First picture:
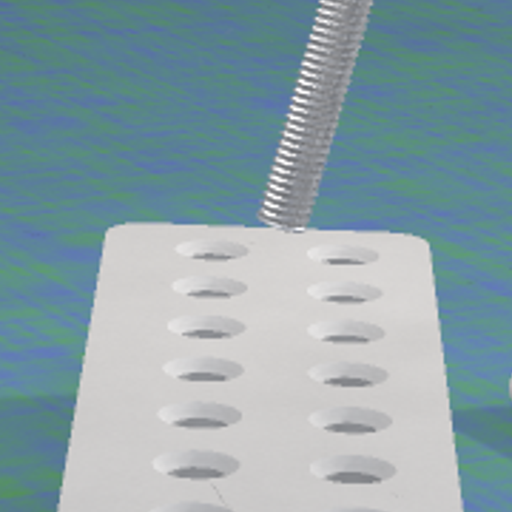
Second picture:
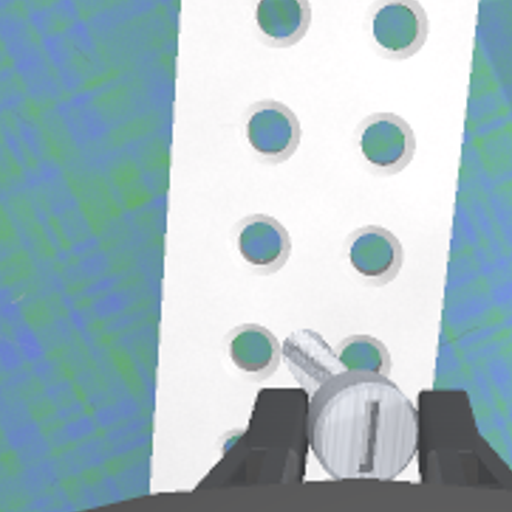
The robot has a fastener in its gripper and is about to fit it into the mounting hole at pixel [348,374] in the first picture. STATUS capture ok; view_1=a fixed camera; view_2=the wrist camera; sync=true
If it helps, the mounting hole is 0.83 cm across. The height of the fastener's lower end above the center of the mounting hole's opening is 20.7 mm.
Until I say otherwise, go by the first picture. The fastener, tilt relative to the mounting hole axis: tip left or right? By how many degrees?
Left, 13°
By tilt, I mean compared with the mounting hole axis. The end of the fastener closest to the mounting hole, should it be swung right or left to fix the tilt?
It should be swung right.
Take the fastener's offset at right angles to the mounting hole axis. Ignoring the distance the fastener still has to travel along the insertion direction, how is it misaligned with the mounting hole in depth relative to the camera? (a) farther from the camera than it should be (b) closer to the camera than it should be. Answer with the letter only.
a
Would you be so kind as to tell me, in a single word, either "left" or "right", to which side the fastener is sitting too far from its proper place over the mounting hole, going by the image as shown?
left
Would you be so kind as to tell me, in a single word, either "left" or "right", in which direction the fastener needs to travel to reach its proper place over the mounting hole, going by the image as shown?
right
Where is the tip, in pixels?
[281, 224]
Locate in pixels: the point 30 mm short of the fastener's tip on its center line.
[336, 34]
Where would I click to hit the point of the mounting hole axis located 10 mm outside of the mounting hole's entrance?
[351, 310]
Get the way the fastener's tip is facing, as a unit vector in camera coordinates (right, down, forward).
[-0.30, 0.93, 0.22]
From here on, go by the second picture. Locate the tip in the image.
[303, 349]
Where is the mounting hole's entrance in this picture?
[360, 364]
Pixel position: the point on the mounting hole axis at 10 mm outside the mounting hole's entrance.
[360, 378]
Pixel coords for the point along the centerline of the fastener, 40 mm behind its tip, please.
[354, 417]
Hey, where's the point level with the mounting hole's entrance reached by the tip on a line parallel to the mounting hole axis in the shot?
[308, 322]
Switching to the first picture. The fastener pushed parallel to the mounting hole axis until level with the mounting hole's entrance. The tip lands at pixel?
[276, 356]
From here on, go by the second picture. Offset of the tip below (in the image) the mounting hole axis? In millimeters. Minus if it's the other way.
-8
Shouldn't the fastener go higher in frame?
No
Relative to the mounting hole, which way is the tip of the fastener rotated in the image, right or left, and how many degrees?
Left, 14 degrees
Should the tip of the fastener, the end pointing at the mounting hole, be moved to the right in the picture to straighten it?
Yes
